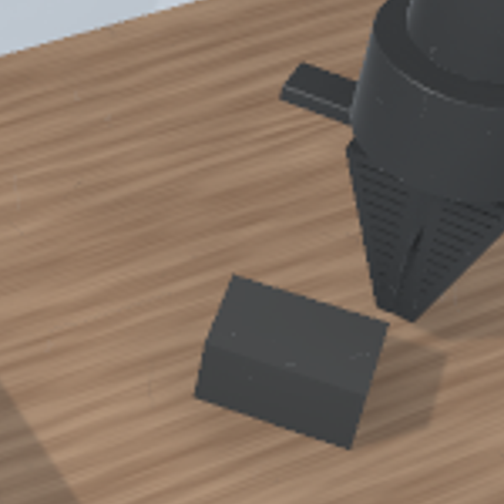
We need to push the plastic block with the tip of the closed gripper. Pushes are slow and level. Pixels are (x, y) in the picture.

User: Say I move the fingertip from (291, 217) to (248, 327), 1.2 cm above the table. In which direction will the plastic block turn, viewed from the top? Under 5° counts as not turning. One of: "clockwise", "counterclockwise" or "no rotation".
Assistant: counterclockwise
